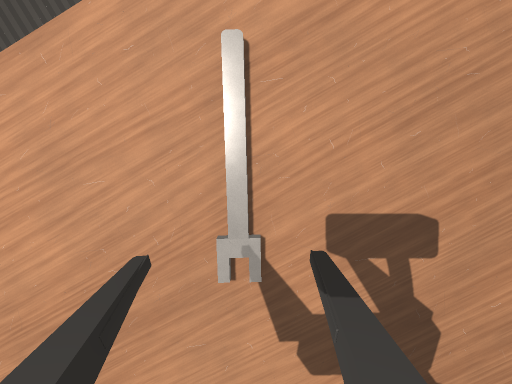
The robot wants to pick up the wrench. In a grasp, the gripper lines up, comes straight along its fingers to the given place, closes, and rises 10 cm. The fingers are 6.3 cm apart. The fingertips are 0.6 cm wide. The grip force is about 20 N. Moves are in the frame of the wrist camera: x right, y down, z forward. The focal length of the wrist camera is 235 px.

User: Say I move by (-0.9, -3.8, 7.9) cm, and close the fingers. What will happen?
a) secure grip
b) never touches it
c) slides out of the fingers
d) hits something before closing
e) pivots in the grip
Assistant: a

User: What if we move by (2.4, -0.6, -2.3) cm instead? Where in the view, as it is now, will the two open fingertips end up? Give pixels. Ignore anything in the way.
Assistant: (196, 263) and (409, 257)

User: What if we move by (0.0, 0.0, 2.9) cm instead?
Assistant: (175, 243) and (296, 240)
